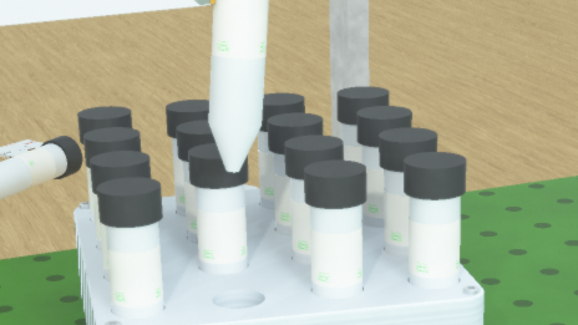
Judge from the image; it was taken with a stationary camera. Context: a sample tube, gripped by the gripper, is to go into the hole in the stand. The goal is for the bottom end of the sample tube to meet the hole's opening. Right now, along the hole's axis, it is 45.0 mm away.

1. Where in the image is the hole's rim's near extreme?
(239, 308)
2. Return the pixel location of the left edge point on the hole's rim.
(212, 300)
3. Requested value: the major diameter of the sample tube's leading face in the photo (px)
13 px
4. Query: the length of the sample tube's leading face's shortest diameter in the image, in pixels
3 px
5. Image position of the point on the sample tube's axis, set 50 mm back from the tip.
(240, 20)
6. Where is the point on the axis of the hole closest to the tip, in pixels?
(232, 174)
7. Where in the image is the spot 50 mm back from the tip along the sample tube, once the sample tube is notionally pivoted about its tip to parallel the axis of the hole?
(225, 22)
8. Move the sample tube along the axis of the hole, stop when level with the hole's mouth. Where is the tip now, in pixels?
(238, 294)
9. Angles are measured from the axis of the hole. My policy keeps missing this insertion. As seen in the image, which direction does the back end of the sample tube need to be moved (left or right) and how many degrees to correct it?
Left, 5 degrees
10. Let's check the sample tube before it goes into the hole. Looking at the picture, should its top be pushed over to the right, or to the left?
Left
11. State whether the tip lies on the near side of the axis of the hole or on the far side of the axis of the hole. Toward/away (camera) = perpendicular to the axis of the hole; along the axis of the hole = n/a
far side
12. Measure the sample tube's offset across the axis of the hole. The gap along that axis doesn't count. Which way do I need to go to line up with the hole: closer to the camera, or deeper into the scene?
Closer to the camera.
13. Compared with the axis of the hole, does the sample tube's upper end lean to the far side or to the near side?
far side
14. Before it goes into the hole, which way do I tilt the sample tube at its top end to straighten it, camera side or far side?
Camera side
